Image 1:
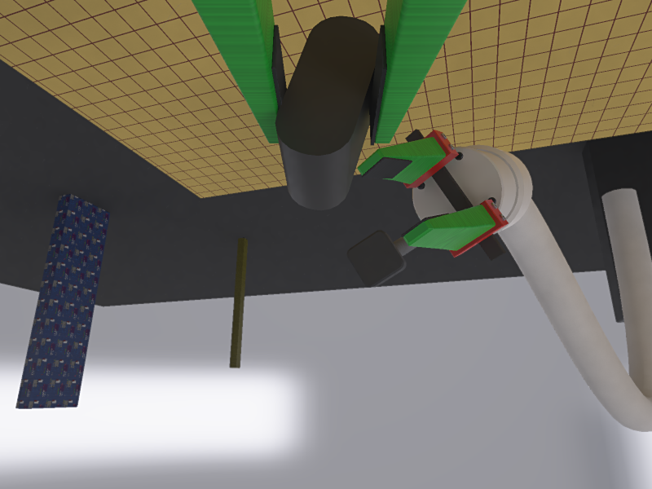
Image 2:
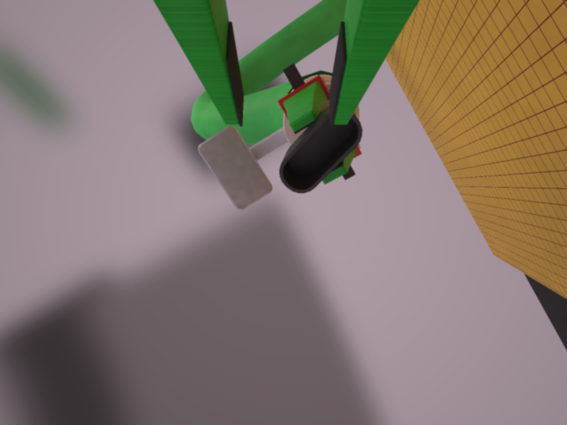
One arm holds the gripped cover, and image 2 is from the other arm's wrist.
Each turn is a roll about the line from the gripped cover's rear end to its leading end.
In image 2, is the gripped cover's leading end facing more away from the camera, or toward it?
toward

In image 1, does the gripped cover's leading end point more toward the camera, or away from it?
away

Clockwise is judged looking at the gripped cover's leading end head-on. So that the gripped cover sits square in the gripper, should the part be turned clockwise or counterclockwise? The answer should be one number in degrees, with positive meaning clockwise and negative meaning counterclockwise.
17
